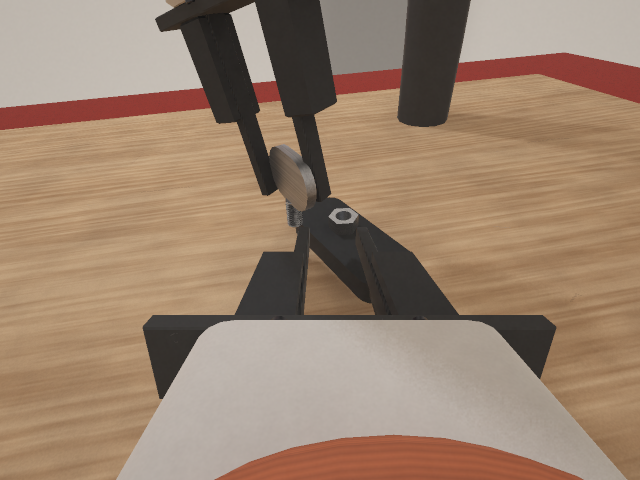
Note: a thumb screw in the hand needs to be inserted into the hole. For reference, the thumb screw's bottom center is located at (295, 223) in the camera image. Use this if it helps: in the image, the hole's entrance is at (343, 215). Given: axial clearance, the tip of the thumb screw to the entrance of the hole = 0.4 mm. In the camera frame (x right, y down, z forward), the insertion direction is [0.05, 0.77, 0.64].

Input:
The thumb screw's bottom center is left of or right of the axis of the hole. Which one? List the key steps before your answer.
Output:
Bottom at (295, 223), hole at (343, 215)
Gap along the axis ≈ 0.4 mm
Pushed straight in, it lands at (295, 223)
Its miss has a component of 48.6 px left
Scale that way ≈ 1.54 px/mm
Offset = 48.6 / 1.54 = 31.6 mm
=> left

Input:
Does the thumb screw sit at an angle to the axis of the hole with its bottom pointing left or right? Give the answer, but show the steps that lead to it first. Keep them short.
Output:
Bottom at (295, 223)
30 mm back along its center line: (291, 182)
If it were straight, that would be at (289, 181)
The difference has a component of 2.2 px right
At about 1.73 px/mm, that's 2.2 / 1.73 = 1.3 mm
Its upper end leans asin(1.3 / 30) = 2° that way, so its bottom points left
=> left

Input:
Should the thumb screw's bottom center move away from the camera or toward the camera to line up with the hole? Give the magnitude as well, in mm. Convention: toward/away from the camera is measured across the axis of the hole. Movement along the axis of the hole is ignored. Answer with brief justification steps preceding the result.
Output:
Bottom at (295, 223), hole at (343, 215)
Gap along the axis ≈ 0.4 mm
Pushed straight in, it lands at (295, 223)
Its miss has a component of 4.8 px toward the camera
Scale that way ≈ 0.91 px/mm
Offset = 4.8 / 0.91 = 5.3 mm
=> away, 5.3 mm

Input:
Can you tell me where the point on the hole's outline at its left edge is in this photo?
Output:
(335, 216)

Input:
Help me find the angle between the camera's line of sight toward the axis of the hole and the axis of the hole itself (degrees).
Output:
55°

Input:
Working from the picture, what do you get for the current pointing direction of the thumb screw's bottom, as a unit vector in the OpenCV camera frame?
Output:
[0.01, 0.75, 0.66]

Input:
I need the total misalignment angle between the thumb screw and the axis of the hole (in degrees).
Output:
3°
